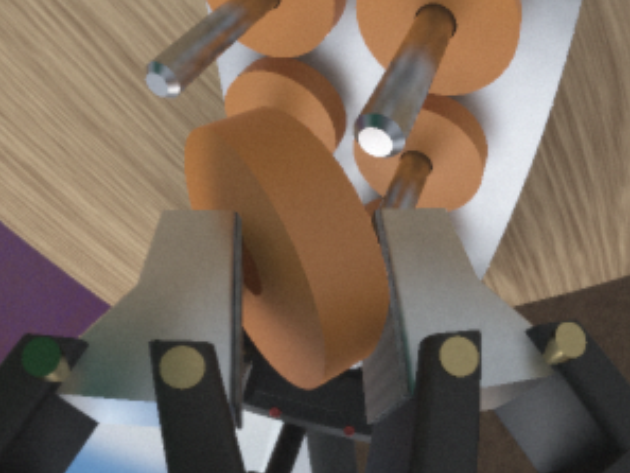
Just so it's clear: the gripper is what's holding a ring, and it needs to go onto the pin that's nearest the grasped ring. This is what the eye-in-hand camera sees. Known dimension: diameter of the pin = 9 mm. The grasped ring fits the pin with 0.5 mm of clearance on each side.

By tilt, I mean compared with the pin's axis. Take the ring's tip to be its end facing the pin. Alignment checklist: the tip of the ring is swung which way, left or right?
right

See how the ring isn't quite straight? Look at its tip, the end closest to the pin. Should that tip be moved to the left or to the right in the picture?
Left

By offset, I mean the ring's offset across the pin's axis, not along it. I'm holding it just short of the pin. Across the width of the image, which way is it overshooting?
To the left.

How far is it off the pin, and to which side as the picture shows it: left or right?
2.6 mm to the left

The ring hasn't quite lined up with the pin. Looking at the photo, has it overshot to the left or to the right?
It has overshot to the left.

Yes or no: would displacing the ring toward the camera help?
Yes

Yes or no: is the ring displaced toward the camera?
No
